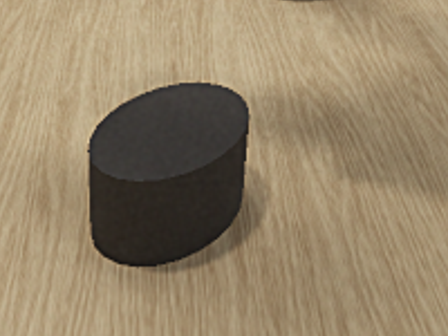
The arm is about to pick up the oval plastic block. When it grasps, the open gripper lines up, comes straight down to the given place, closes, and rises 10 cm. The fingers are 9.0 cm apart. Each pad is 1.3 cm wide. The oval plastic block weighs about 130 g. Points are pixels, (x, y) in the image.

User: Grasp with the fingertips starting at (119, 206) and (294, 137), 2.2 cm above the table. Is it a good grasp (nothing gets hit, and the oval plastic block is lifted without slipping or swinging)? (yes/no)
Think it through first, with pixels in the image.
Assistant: Way in: a finger hits the oval plastic block at (106, 165).
Answer: no
